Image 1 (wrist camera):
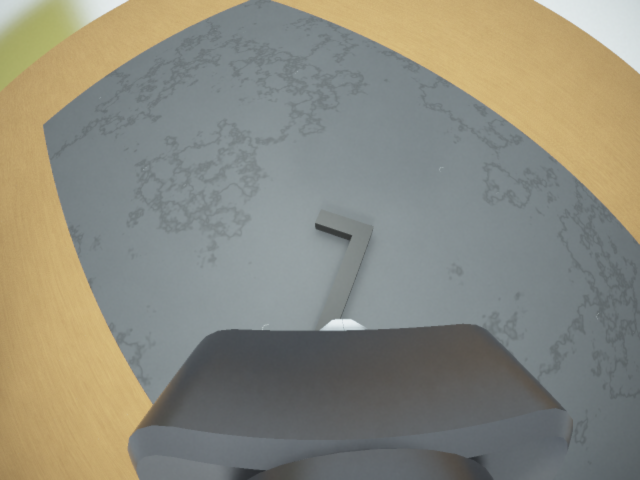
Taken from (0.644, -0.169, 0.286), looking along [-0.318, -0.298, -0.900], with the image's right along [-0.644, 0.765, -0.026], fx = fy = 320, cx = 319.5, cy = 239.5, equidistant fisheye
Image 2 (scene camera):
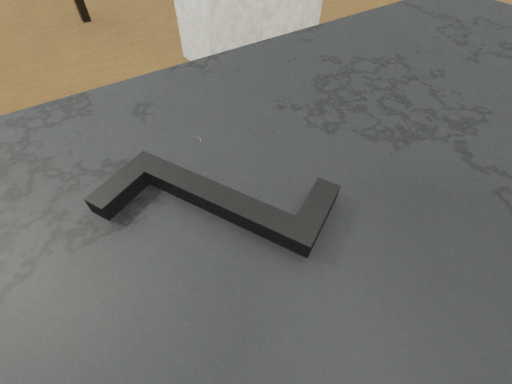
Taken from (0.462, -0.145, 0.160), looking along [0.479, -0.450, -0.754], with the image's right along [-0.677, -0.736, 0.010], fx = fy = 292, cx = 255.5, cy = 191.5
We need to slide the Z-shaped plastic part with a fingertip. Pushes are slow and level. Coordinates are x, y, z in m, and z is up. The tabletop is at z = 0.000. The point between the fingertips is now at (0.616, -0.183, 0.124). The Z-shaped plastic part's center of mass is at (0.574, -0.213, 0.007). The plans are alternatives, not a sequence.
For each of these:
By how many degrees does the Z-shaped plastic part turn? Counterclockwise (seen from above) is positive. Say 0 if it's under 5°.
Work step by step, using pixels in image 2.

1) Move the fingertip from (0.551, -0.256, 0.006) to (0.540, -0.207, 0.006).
Center of mass: (216, 198)
Path: (283, 186) to (241, 235)
Looking along the push, its line passes 0.032 m left of the center of mass.
Pushing on the left turns it clockwise.
Answer: -24

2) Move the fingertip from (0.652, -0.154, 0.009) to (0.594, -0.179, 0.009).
Center of mass: (216, 198)
Path: (82, 176) to (156, 205)
Looking along the push, its line passes 0.023 m right of the center of mass.
Pushing on the right turns it counterclockwise.
Answer: 10

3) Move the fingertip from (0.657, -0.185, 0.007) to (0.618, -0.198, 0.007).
Center of mass: (216, 198)
Path: (121, 155) to (162, 173)
The line of the push goes through the center of mass.
That leaves almost no lever to turn it.
Answer: 0

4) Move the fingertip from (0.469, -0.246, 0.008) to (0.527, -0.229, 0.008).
Center of mass: (216, 198)
Path: (377, 272) to (281, 226)
Looking along the push, its line passes 0.002 m right of the center of mass.
That leaves almost no lever to turn it.
Answer: 0

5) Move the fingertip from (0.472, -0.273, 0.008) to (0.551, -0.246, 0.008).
Center of mass: (216, 198)
Path: (397, 241) to (274, 190)
Looking along the push, its line passes 0.025 m right of the center of mass.
Pushing on the right turns it counterclockwise.
Answer: 12
